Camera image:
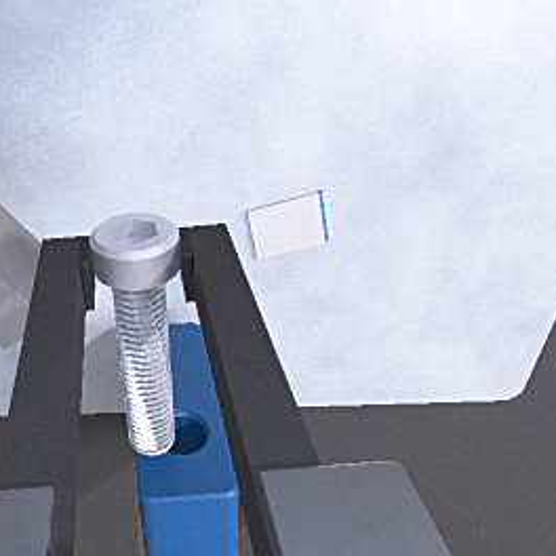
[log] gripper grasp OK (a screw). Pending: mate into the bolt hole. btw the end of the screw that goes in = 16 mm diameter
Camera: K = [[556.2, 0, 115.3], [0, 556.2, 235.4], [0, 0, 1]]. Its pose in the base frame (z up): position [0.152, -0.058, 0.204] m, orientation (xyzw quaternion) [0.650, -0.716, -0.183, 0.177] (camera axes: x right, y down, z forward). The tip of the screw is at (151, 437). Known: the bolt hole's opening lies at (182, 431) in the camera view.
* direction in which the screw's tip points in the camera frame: [0.09, 0.87, 0.49]
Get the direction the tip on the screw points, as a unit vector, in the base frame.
[-1.00, 0.00, 0.00]
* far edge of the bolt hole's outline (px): (180, 413)
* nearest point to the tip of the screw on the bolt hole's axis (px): (181, 429)
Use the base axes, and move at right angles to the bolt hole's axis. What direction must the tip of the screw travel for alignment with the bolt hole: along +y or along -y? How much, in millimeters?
-y, 10.7 mm
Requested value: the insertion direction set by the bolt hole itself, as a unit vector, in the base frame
[-1.00, 0.00, 0.00]
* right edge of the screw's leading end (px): (172, 436)
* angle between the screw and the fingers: 90°
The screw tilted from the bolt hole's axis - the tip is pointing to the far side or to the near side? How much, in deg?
0°
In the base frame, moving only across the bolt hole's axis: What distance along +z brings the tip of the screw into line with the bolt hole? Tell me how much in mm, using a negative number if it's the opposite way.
-2.5
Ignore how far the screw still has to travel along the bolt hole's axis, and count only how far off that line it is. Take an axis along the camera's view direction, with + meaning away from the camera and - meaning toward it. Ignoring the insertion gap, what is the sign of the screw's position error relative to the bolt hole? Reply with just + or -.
-
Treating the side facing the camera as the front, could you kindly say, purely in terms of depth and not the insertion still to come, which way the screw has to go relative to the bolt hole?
Toward the back
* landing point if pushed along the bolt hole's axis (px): (152, 439)
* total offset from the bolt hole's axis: 10.9 mm
